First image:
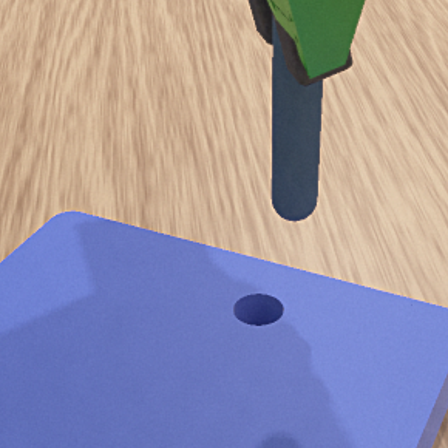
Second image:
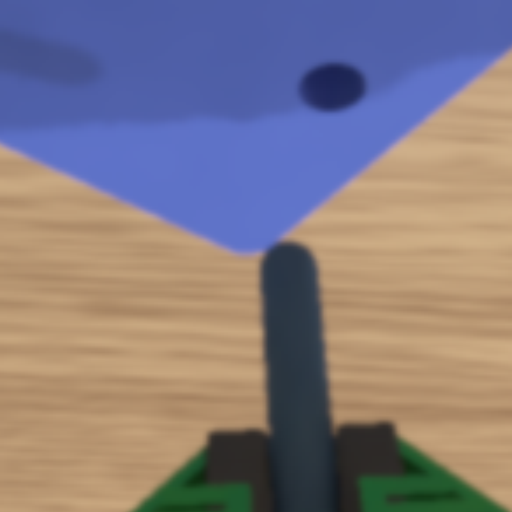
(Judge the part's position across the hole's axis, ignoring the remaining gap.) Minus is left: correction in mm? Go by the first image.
-6.0 mm
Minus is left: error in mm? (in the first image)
6.0 mm
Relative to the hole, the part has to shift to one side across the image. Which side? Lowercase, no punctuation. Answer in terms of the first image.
left
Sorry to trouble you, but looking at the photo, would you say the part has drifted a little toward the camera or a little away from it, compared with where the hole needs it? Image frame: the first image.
toward
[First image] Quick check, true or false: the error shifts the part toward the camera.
True
